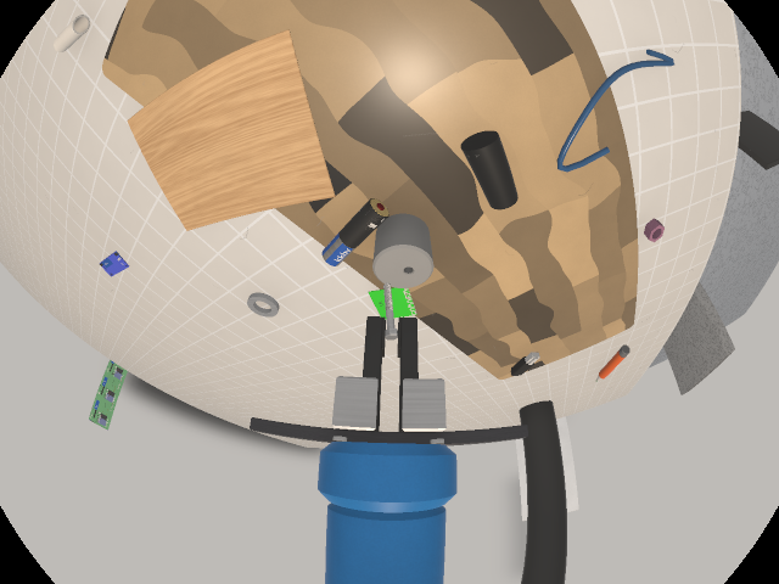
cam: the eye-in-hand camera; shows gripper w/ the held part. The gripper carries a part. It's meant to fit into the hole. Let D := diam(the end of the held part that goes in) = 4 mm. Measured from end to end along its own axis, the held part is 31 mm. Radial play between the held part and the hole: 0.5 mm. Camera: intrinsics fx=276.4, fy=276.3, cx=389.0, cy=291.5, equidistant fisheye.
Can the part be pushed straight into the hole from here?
No. Tilt the part's back end 6° to the left and 6° toward the viewer, pivoting on its tip. Move the part 11.7 mm to the right and 3.6 mm toward the viewer. Then guide it straight in.
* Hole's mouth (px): (408, 271)
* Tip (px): (387, 285)
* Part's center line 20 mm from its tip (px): (390, 317)
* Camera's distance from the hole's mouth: 15.2 cm
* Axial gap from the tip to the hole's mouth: 7.3 mm
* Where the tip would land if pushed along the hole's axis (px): (387, 275)
